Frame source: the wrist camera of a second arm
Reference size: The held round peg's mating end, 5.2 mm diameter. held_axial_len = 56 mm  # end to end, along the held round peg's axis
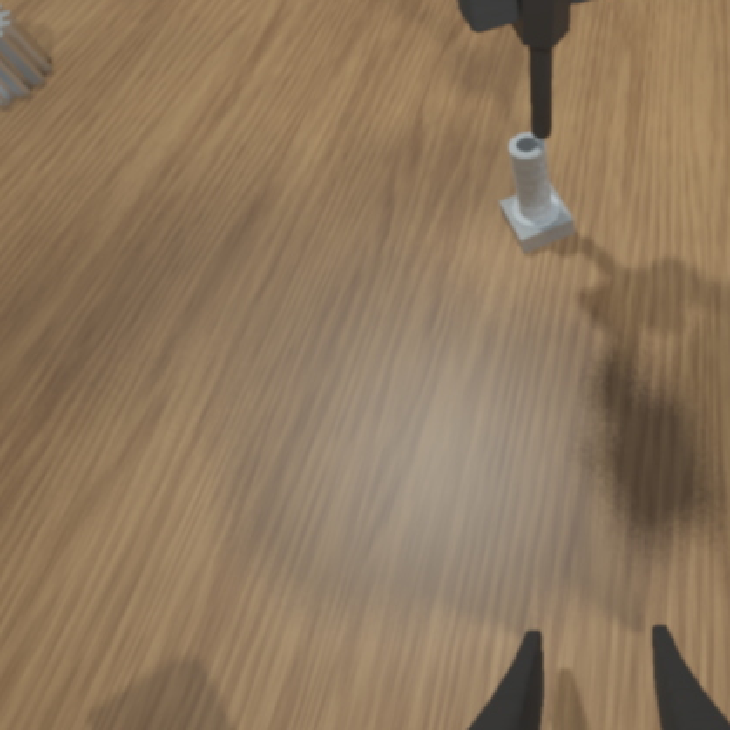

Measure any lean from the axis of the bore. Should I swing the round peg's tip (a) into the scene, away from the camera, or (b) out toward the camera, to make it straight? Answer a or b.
b

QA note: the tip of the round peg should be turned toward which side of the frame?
Right

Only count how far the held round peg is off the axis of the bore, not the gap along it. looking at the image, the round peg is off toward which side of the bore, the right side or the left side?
the right side

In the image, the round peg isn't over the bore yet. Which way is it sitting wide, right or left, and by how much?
Right, 4.0 mm

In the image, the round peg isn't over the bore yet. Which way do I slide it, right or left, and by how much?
Left, 4.0 mm
